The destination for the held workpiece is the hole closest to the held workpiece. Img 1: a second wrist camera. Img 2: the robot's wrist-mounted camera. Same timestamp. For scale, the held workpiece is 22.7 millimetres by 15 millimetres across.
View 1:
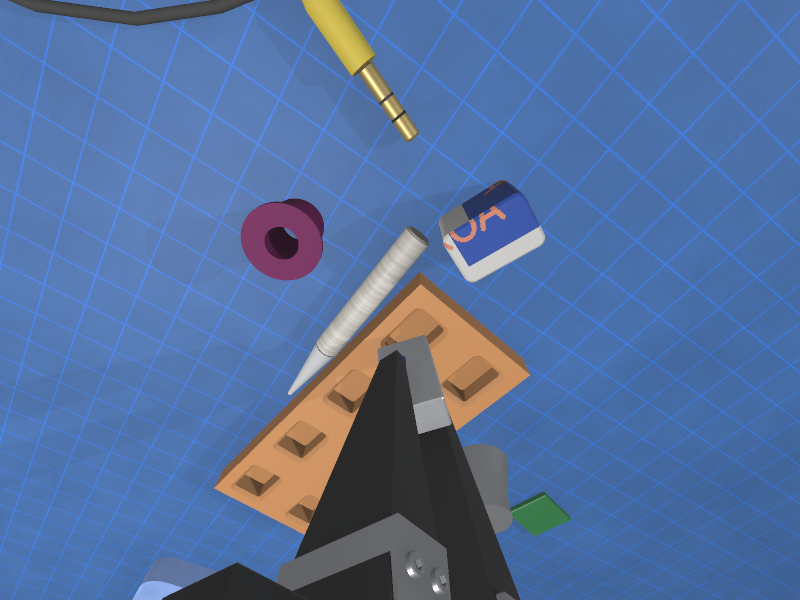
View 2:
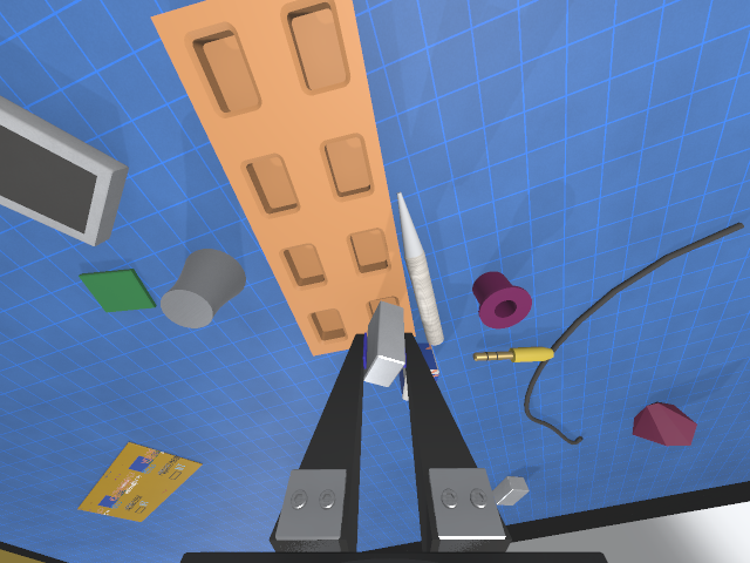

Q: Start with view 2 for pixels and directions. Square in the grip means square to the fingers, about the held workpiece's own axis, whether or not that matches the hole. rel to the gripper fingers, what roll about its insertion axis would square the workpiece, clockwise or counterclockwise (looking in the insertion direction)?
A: counterclockwise
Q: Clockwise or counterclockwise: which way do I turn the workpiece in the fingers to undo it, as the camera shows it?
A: counterclockwise
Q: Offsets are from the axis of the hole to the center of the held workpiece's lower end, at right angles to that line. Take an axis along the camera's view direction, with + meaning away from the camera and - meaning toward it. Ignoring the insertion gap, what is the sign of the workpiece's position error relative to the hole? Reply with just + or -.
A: -
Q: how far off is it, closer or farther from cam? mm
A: closer, 5 mm
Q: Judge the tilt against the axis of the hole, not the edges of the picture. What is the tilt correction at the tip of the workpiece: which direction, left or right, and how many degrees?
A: Left, 6.3°
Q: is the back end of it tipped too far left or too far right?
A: left
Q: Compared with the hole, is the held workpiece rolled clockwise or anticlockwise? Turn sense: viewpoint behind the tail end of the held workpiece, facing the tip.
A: Clockwise
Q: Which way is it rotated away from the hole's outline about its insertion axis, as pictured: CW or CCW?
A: CW
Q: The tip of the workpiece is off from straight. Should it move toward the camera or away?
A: away
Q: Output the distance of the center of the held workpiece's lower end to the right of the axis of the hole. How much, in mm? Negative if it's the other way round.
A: 0
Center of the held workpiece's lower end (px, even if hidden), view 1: x=405, y=353
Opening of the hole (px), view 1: x=413, y=338
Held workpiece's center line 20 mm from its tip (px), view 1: x=411, y=382
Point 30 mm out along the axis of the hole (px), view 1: x=414, y=379
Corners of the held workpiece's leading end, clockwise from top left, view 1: x=378, y=348, x=424, y=335, x=431, y=357, x=387, y=370
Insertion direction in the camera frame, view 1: [0.02, -0.46, 0.89]
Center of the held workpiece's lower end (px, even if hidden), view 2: x=385, y=316
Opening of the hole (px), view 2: x=385, y=316
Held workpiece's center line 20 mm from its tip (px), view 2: x=384, y=341
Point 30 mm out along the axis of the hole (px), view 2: x=389, y=350
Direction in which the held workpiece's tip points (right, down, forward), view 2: [0.05, -0.60, 0.80]
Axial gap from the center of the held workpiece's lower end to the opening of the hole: 7 mm
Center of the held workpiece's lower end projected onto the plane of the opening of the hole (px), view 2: x=384, y=309
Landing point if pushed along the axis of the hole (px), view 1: x=405, y=345
